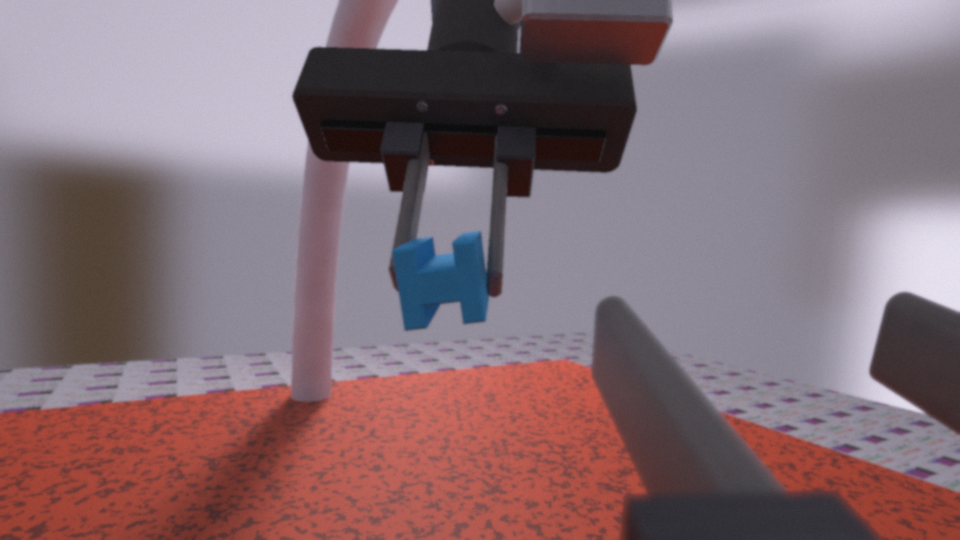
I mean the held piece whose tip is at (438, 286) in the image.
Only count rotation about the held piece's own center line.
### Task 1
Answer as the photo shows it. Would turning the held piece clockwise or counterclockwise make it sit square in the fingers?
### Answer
clockwise
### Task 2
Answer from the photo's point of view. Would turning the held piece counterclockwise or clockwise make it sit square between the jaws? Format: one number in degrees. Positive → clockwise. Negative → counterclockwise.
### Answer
10
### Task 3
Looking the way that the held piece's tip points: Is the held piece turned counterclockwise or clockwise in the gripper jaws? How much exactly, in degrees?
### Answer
10 degrees clockwise
